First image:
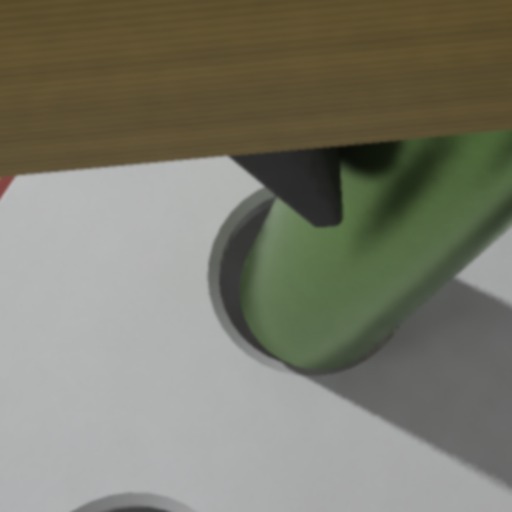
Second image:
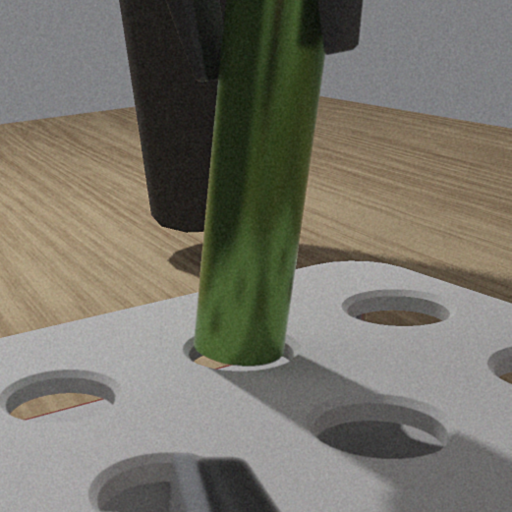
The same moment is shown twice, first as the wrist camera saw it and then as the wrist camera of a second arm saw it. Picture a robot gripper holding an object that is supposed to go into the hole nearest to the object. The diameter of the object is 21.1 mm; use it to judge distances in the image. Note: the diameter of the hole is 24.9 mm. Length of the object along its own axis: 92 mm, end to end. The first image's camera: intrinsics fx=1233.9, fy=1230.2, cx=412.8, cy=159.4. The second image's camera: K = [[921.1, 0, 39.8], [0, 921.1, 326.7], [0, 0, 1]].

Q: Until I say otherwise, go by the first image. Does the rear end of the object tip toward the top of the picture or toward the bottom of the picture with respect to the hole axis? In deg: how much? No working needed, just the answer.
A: 1 degree up

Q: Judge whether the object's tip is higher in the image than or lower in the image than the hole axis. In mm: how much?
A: 2.7 mm lower

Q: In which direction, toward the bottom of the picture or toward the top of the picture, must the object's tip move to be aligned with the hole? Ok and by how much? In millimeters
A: 2.7 mm up

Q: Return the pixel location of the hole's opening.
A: (311, 273)

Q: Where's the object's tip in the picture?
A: (318, 291)

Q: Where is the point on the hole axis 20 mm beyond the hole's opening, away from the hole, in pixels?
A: (320, 234)

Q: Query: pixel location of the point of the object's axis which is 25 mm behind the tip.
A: (358, 239)

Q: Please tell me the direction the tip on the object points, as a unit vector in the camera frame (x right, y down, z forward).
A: [-0.25, 0.34, 0.91]

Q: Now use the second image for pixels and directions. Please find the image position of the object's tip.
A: (238, 346)

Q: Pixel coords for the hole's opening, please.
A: (240, 347)

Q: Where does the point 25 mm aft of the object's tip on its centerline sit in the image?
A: (249, 247)

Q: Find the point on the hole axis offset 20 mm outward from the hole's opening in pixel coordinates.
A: (239, 268)

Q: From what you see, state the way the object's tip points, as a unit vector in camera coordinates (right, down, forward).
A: [-0.02, 0.91, 0.41]

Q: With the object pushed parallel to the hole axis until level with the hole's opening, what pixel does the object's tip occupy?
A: (238, 352)

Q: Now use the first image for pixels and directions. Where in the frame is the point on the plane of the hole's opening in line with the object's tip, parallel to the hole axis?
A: (318, 293)

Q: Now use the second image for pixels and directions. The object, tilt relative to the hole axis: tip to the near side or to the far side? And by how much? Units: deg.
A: 3 degrees to the far side

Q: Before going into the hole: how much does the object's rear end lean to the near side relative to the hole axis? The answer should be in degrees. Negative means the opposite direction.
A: 3
